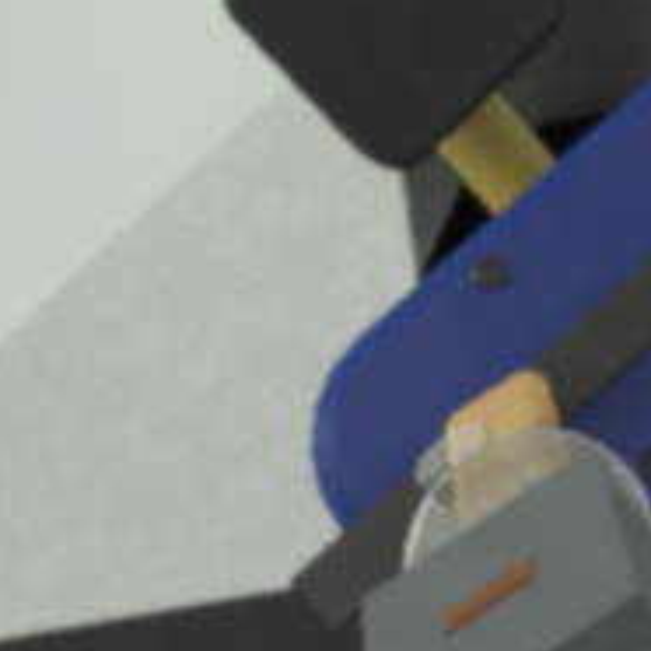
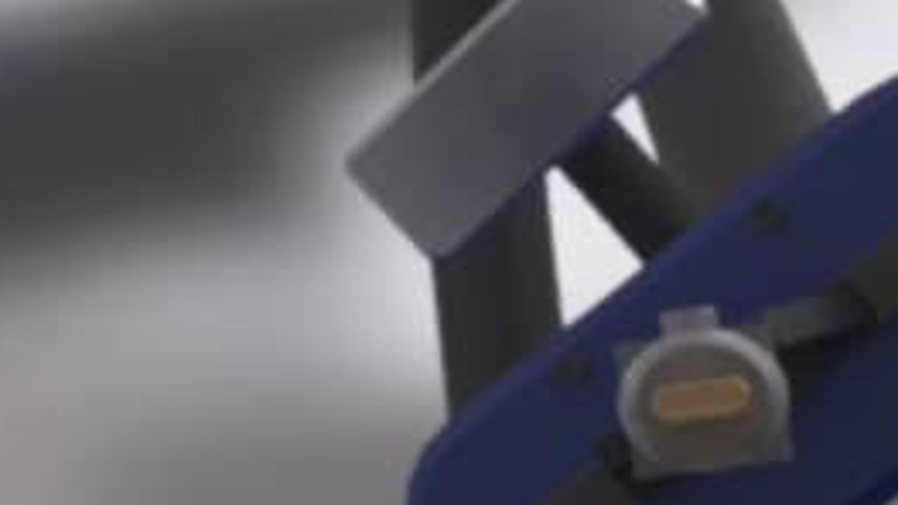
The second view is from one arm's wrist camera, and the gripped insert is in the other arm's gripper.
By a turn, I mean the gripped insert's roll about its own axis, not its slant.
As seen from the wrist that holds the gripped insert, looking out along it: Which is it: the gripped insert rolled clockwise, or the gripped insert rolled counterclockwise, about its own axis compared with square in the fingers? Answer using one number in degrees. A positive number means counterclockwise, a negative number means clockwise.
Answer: +29

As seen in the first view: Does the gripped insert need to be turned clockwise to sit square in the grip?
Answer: Yes

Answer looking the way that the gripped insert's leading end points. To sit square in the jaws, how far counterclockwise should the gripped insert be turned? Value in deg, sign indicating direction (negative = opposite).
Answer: -29
